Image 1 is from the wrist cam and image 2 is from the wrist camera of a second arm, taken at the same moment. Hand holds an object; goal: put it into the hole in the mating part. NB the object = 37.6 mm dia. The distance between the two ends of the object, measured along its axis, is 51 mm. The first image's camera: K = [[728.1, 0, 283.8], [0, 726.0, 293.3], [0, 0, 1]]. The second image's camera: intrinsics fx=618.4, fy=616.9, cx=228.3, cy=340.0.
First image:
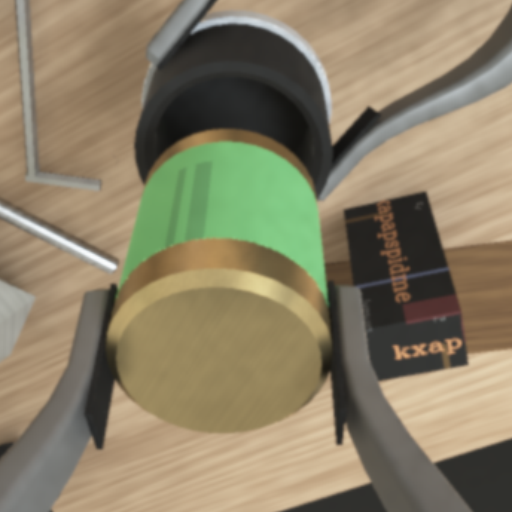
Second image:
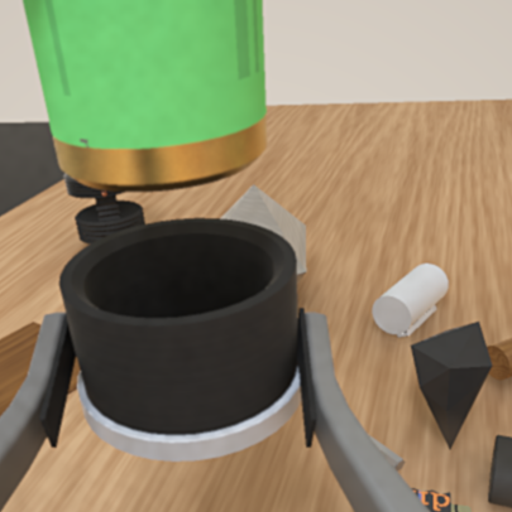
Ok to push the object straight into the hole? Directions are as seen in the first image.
Yes. It's lined up and straight, so guide it straight in.
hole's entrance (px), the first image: [234, 157]
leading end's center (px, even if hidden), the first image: [230, 203]
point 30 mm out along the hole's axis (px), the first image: [229, 226]
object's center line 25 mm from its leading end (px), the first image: [226, 272]
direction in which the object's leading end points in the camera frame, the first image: [-0.02, -0.63, 0.78]
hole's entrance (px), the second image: [178, 263]
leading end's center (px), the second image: [165, 160]
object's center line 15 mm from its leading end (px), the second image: [154, 72]
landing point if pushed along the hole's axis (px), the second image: [178, 263]
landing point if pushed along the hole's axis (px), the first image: [234, 157]
